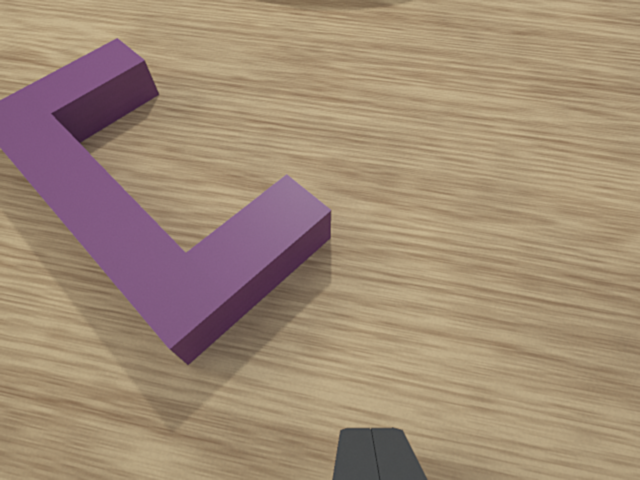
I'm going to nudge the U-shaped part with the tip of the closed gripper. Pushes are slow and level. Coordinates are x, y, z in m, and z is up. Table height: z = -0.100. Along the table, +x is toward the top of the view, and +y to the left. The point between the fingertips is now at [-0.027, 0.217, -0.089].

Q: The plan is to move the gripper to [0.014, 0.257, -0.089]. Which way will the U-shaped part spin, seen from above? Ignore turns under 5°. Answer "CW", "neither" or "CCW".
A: neither
